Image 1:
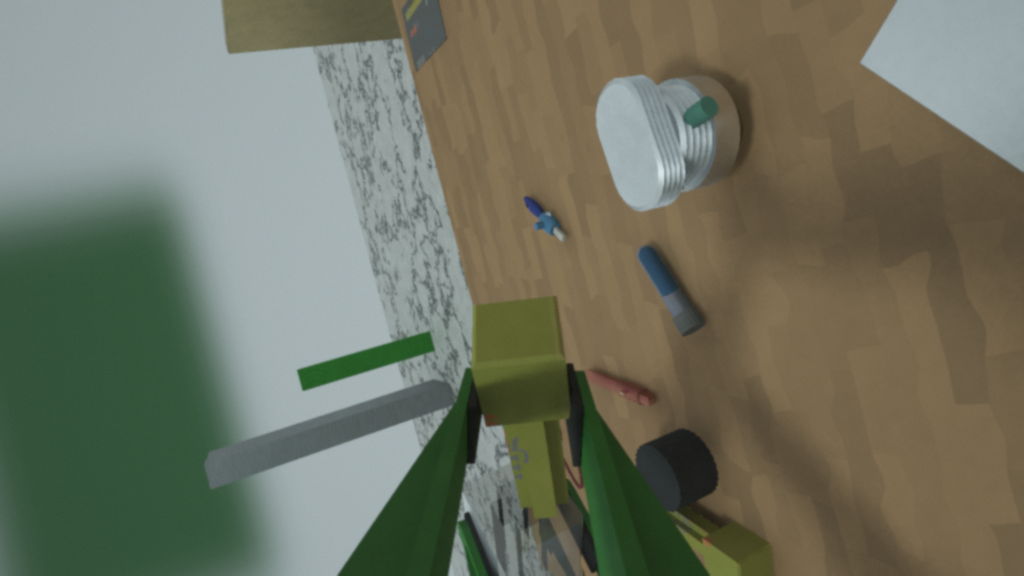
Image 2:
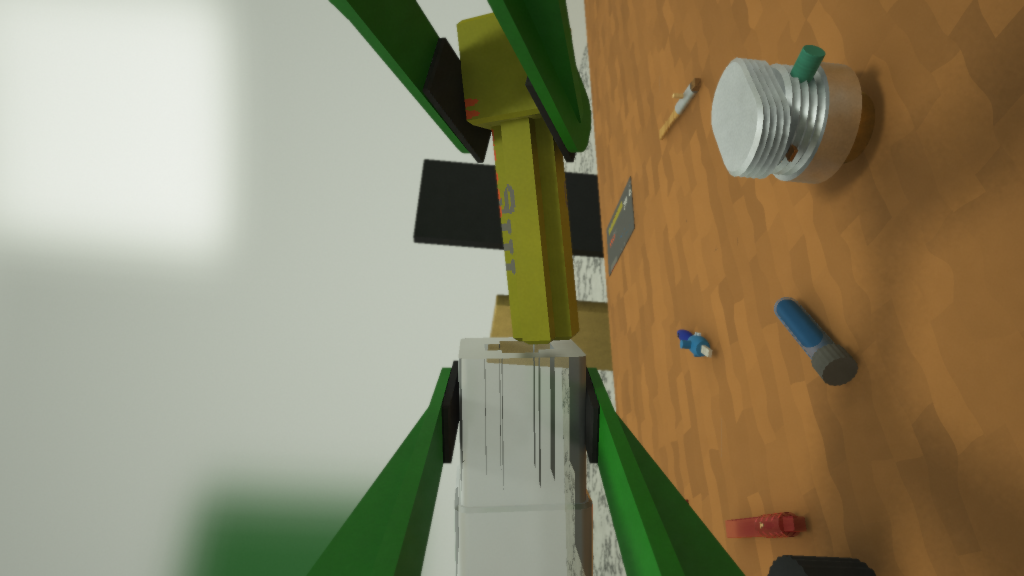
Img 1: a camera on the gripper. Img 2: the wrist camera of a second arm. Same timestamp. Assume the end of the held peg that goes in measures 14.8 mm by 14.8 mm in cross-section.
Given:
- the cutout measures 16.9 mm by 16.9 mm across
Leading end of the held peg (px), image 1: (544, 497)
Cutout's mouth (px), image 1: (520, 502)
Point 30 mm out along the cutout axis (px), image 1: (516, 442)
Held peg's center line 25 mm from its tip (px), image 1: (536, 451)
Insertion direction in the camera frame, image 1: [0.05, 0.79, 0.62]
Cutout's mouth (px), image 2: (518, 346)
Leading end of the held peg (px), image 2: (546, 338)
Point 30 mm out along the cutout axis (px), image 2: (517, 225)
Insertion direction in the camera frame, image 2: [0.01, 1.00, 0.08]
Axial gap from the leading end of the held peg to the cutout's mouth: 2 mm
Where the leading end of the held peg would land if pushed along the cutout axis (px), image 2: (546, 348)
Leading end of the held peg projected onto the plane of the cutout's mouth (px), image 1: (544, 501)

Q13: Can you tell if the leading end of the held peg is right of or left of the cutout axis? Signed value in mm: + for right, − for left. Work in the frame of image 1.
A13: 7

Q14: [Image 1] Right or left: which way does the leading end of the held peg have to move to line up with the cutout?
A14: Left

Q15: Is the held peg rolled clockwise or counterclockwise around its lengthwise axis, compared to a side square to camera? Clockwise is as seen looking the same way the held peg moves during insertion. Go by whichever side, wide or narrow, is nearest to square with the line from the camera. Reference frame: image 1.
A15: Clockwise

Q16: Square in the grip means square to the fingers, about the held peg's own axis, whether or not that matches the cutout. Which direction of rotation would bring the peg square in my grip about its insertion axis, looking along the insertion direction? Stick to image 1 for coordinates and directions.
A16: Clockwise

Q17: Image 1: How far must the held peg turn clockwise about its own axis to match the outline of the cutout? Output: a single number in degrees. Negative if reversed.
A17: -25.2

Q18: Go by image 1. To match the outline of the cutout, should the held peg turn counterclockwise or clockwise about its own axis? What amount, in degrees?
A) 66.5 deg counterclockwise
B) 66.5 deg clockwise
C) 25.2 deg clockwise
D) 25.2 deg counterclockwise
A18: D

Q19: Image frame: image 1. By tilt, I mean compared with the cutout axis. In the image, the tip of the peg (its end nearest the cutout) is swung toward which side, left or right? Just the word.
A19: right

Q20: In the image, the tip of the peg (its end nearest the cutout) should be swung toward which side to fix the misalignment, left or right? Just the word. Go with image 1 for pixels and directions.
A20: left

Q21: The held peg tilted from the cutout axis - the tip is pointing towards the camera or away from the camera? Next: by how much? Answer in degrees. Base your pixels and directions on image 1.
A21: 3.1 deg away

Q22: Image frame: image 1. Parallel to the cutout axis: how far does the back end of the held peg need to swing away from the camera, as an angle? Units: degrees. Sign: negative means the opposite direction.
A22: 3.1
